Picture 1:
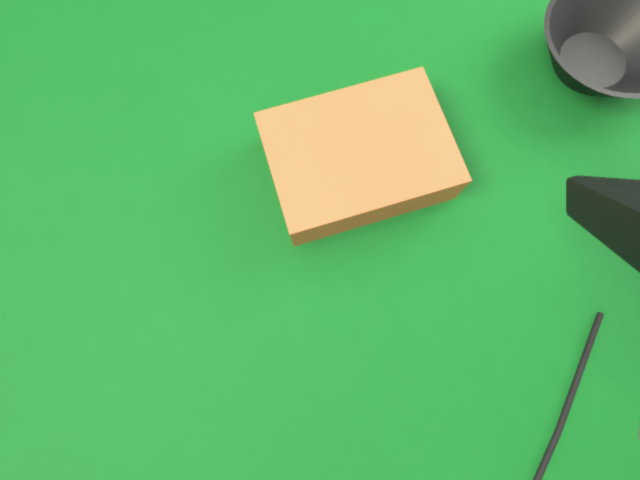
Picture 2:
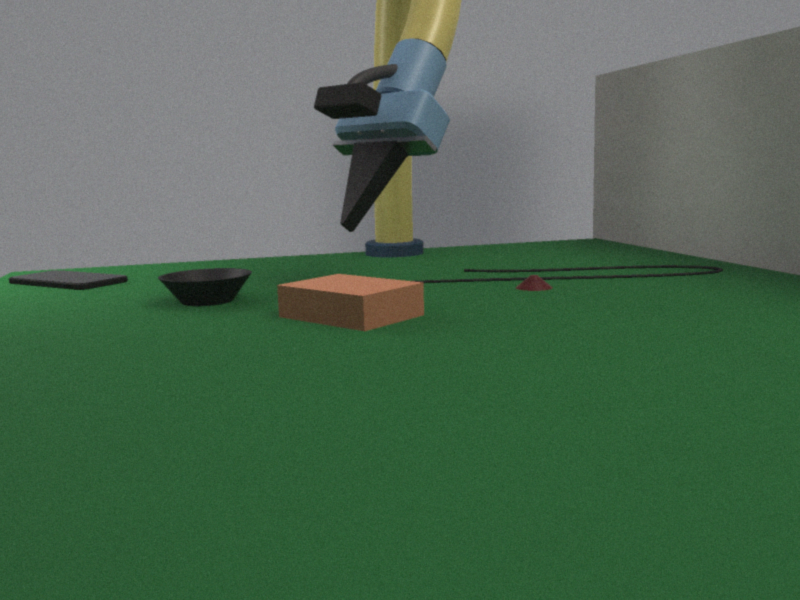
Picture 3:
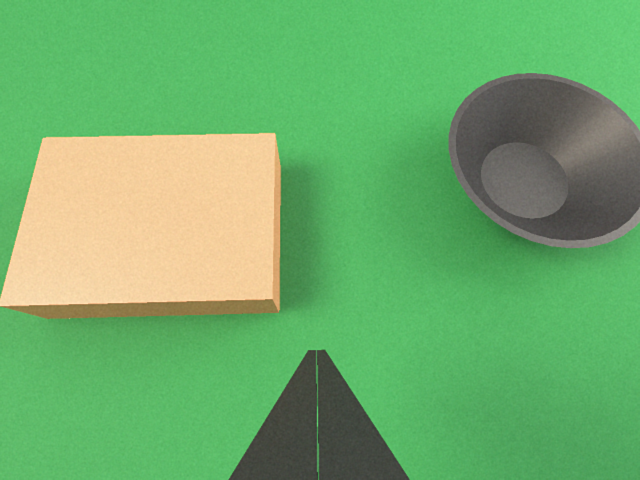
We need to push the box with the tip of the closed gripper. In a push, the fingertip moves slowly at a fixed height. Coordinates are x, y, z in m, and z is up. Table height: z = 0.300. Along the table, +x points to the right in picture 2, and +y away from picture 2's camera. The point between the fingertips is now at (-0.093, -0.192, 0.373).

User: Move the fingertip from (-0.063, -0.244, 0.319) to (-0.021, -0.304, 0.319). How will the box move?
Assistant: It slides, and turns clockwise by about 10° (seen from above).
